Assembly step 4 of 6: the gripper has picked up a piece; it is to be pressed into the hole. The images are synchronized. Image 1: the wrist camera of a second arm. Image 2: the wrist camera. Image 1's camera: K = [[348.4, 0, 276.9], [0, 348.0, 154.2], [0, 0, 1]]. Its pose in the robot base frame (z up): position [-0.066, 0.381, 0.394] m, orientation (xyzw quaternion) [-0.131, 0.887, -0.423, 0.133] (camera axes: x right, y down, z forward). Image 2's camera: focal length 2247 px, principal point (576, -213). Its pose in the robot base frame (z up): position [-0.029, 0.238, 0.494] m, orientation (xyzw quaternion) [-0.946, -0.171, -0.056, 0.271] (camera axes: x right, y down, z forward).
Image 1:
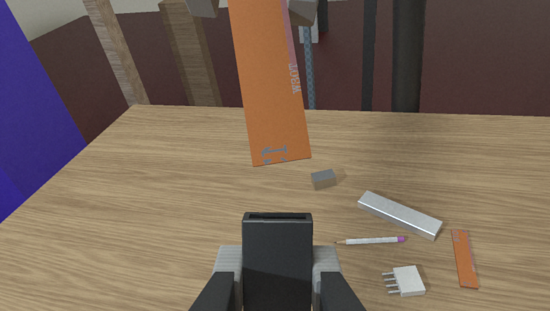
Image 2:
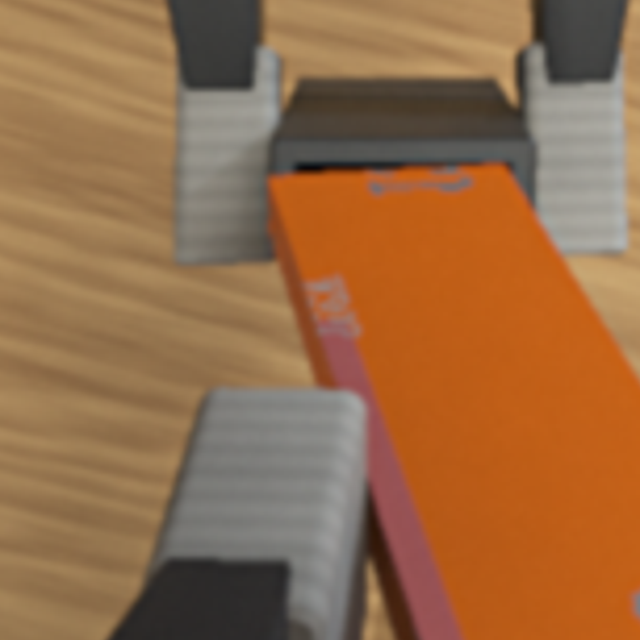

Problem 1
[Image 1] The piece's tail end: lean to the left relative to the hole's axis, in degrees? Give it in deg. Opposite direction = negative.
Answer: +9
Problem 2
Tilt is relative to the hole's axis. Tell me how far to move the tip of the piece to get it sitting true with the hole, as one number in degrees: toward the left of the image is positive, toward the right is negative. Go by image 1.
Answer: 9°
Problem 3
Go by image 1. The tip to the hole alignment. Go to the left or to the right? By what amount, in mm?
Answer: 2 mm left
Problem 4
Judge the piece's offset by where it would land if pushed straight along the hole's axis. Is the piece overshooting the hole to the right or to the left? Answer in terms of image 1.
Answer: right
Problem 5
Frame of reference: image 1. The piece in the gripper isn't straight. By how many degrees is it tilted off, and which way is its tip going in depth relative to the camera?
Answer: 13°, tip toward the camera
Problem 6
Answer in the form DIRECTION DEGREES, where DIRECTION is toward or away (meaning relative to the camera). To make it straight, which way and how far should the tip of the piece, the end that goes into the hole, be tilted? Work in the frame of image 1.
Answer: away 13
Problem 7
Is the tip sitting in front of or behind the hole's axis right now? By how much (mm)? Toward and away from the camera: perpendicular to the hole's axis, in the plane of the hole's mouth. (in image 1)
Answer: 2 mm in front
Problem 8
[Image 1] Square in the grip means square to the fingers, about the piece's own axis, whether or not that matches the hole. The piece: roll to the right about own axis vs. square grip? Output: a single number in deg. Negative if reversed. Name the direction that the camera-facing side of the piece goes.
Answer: -1
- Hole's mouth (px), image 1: (277, 216)
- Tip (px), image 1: (282, 162)
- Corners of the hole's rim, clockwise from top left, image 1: (249, 213), (305, 214), (306, 219), (248, 218)
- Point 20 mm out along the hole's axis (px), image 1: (277, 158)
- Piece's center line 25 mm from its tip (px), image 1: (270, 86)
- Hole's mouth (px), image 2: (403, 188)
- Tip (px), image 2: (386, 195)
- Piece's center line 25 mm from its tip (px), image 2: (446, 323)
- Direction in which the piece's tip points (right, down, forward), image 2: [-0.24, -0.18, 0.95]
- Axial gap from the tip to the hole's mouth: 19 mm
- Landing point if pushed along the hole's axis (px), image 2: (386, 166)
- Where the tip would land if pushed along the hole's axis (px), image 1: (282, 218)
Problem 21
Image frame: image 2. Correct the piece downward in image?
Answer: Yes
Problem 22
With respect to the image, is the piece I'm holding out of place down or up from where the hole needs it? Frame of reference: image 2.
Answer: up
